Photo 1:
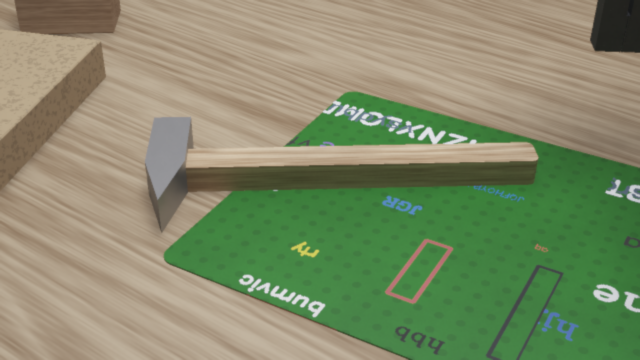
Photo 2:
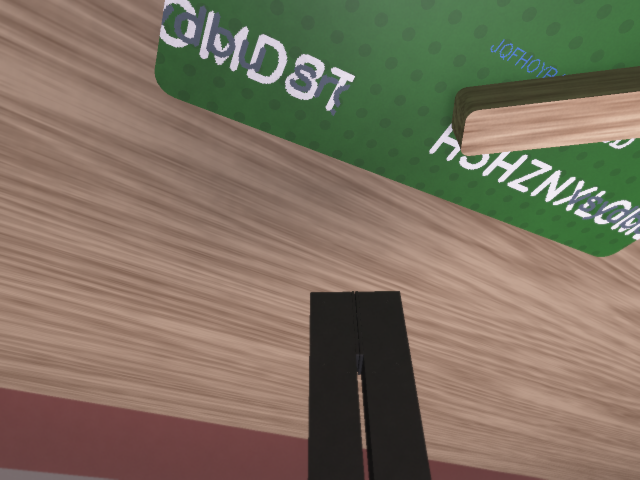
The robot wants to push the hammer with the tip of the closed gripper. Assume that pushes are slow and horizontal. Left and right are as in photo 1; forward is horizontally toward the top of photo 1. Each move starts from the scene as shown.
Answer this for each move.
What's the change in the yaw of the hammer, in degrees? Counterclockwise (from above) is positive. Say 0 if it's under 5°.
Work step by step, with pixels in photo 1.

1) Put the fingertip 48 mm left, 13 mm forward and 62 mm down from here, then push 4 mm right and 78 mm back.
Center of mass: (194, 164)
Path: (516, 127) to (549, 199)
Looking along the push, its line passes 199 mm left of the center of mass.
Pushing on the left turns it clockwise.
Answer: -16

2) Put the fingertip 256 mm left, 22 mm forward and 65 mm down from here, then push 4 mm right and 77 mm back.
Center of mass: (194, 164)
Path: (187, 123) to (177, 192)
Looking along the push, its line passes 9 mm right of the center of mass.
Pushing on the right turns it counterclockwise.
Answer: 18

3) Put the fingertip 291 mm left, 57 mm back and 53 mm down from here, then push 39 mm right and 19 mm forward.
Center of mass: (194, 164)
Path: (105, 176) to (180, 158)
Looking along the push, its line passes 1 mm right of the center of mass.
That leaves almost no lever to turn it.
Answer: 0

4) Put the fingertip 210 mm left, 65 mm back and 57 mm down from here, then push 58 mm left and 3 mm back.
Center of mass: (194, 164)
Path: (249, 190) to (143, 192)
Looking along the push, its line passes 33 mm left of the center of mass.
Pushing on the left turns it clockwise.
Answer: -31

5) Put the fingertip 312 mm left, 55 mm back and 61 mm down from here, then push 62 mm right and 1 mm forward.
Center of mass: (194, 164)
Path: (71, 185) to (181, 184)
Looking along the push, its line passes 20 mm right of the center of mass.
Pushing on the right turns it counterclockwise.
Answer: 29
